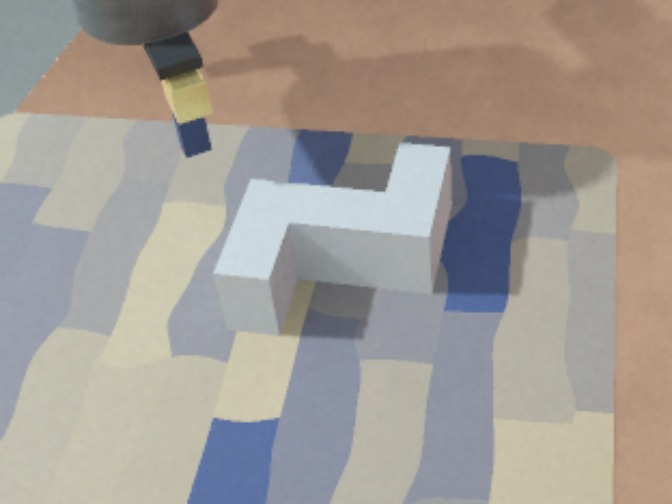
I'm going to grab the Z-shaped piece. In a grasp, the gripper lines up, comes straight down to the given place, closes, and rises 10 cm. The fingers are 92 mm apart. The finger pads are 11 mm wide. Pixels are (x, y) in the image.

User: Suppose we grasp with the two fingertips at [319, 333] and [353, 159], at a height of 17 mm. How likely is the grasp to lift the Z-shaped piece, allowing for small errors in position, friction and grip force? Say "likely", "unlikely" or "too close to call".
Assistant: likely
